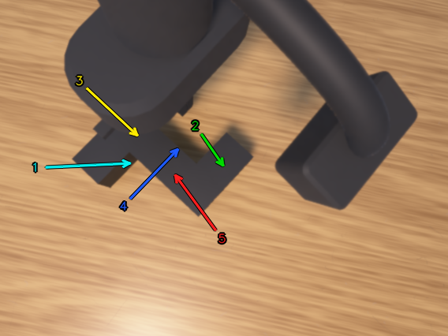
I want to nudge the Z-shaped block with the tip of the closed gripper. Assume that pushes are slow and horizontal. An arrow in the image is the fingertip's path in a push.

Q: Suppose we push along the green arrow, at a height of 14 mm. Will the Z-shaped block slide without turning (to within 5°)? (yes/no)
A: no
